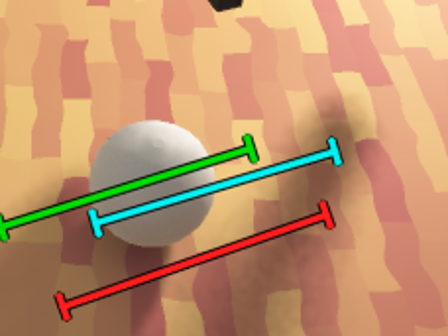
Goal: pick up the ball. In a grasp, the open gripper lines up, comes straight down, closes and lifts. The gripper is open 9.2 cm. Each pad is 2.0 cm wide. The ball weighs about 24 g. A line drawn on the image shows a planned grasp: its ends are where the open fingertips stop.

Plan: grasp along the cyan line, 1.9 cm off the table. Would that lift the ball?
Yes
